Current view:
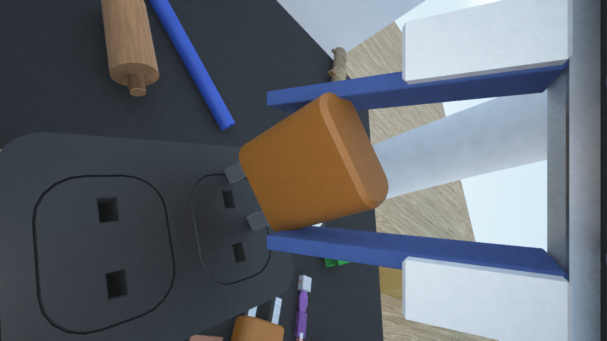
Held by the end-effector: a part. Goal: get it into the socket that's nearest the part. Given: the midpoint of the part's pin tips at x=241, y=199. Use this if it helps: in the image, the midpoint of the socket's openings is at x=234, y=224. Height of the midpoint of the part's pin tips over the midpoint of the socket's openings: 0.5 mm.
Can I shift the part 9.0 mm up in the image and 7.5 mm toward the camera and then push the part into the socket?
No. That move goes the wrong way. Tilt the part's tail end 4 degrees away from the camera, pivoting on its leading end. Roll it 16 degrees clockwise, as seen from its tail end. Shift the part 9.0 mm down in the image and 7.5 mm toward the camera. Then guide it straight in.
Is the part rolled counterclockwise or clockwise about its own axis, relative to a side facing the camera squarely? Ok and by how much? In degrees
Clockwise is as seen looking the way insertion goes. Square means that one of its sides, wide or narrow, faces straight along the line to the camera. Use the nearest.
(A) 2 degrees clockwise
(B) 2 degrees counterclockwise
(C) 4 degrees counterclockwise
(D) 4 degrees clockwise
B
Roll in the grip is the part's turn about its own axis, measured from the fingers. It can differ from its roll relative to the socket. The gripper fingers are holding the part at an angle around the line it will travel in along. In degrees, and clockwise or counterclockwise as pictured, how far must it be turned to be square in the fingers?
18 degrees, clockwise
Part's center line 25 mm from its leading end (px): x=278, y=182
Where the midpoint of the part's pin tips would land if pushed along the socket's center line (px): x=240, y=199
